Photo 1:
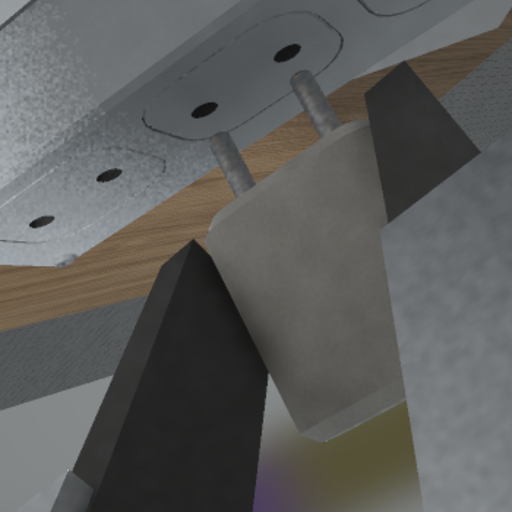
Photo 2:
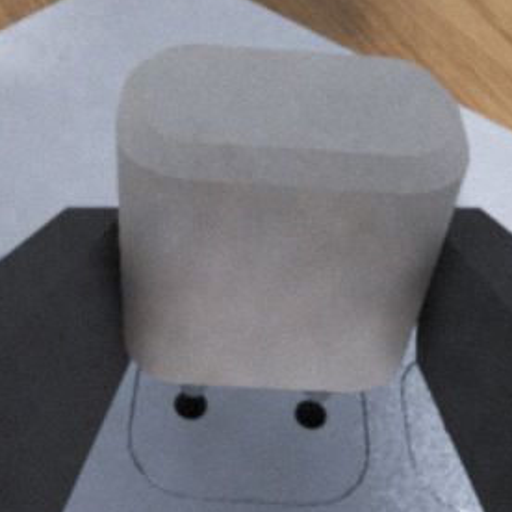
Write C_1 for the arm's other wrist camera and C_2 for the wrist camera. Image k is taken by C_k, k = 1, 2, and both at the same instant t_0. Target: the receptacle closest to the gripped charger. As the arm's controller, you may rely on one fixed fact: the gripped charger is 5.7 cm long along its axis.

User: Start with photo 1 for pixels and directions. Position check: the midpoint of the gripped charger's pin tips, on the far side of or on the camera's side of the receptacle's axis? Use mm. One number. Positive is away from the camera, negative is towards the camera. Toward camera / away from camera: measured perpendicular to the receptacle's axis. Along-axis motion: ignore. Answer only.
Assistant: 0.4
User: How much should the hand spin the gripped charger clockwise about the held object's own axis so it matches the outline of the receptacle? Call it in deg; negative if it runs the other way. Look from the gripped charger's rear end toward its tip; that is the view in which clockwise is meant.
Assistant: 0
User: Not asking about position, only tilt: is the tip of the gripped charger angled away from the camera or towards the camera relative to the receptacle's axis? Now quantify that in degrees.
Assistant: Away, 1°
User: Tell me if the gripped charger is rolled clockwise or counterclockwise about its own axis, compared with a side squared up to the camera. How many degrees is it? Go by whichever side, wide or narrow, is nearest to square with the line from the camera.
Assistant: Counterclockwise, 17°
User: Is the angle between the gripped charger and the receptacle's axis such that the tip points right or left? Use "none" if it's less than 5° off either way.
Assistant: none
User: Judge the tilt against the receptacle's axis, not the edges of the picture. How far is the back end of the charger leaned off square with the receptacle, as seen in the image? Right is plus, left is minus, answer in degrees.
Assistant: 3°
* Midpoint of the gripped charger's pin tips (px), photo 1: (257, 107)
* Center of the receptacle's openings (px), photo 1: (244, 82)
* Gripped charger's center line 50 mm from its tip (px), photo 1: (392, 353)
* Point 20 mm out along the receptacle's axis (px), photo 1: (289, 177)
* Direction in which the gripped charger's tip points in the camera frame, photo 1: [-0.45, -0.85, 0.26]
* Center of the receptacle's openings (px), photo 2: (251, 409)
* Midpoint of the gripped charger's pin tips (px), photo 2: (255, 388)
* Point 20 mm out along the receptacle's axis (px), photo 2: (269, 333)
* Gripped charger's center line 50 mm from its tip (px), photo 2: (289, 146)
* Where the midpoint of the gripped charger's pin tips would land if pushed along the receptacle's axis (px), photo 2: (251, 407)
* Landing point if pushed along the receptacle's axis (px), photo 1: (246, 83)
